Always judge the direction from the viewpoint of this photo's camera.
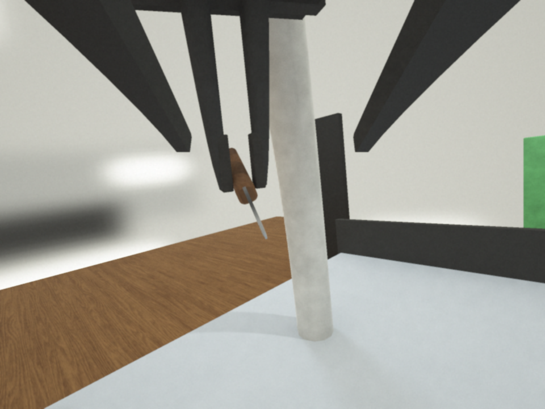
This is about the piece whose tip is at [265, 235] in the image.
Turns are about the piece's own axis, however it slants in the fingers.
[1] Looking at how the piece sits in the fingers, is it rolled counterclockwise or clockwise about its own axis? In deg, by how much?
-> counterclockwise, 19 degrees
